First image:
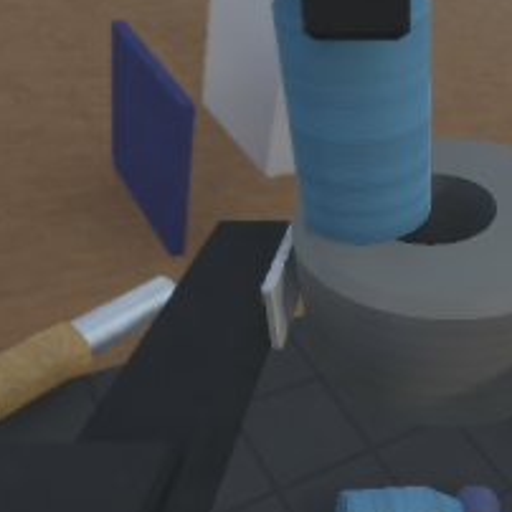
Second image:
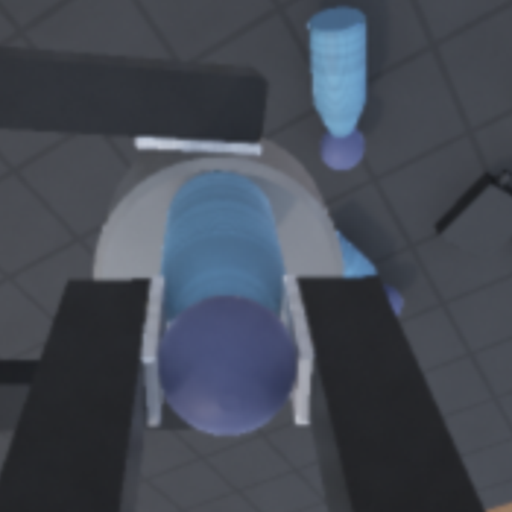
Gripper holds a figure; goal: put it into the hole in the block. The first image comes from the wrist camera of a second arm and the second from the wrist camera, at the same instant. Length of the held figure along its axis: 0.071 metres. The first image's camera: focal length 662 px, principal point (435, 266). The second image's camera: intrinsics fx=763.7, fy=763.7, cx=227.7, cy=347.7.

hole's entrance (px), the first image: (430, 206)
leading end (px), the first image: (366, 208)
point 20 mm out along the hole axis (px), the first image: (430, 103)
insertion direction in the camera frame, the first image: [0.00, 0.79, 0.61]
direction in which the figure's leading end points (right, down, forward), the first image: [0.00, 0.79, 0.61]
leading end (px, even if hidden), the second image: (219, 222)
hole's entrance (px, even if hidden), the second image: (218, 271)
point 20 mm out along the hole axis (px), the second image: (220, 311)
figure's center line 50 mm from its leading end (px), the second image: (225, 331)
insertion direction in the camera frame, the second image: [-0.03, -0.49, 0.87]
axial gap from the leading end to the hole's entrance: 0.1 mm
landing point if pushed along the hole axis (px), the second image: (219, 222)
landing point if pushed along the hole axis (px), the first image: (366, 209)
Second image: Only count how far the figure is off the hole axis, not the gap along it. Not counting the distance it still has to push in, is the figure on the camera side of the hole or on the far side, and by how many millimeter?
On the camera side, 11.6 mm.
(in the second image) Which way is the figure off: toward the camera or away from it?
Toward the camera, 11.6 mm.
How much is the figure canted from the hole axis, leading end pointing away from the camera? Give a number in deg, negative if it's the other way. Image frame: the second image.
0
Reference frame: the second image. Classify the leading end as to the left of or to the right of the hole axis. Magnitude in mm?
right, 0.8 mm
